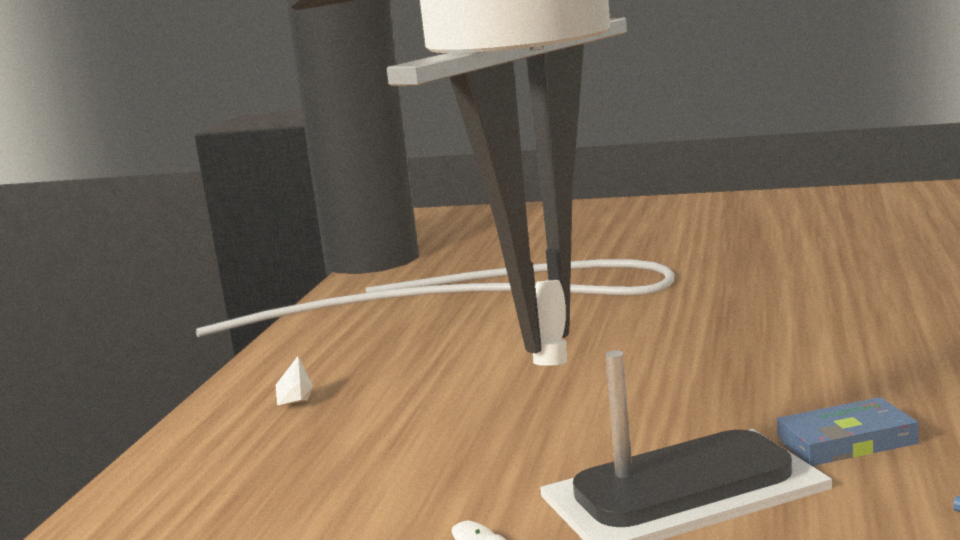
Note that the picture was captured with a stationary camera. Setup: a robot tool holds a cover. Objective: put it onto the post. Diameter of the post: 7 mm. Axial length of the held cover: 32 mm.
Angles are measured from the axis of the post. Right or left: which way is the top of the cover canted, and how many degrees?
Right, 4 degrees

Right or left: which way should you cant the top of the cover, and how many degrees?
Left, 4 degrees

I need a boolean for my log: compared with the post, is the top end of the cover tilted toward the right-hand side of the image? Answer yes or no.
yes

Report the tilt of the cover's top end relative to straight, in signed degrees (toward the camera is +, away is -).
-11°

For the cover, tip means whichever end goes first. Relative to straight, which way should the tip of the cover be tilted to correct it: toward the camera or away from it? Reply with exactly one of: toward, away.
away

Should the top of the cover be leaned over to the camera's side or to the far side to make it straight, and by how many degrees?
To the camera's side, 11 degrees.

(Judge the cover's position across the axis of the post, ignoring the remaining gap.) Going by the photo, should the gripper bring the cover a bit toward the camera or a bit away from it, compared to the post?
A bit away from the camera, 7.3 mm.

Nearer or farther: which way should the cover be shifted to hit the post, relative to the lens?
Farther

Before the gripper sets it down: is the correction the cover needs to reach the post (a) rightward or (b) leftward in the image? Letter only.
a
